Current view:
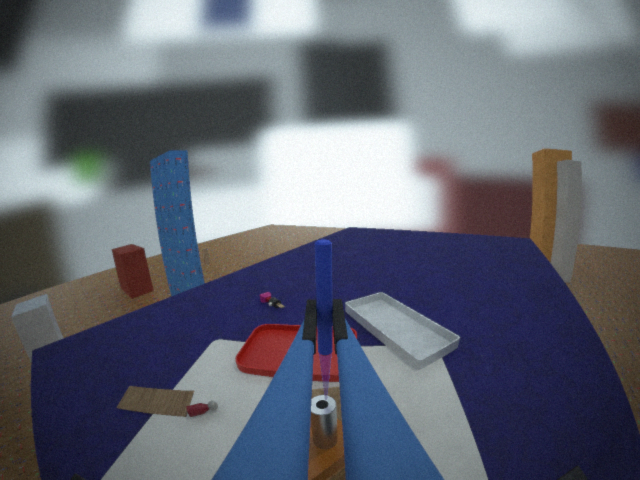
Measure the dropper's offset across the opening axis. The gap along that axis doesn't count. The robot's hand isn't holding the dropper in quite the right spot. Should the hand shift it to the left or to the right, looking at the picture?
It should shift it to the left.
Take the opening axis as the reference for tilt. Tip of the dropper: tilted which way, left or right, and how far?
2° to the left
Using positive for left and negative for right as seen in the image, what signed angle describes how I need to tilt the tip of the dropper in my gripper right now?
-2°
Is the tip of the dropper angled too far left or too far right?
Too far left
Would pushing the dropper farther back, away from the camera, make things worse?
Yes
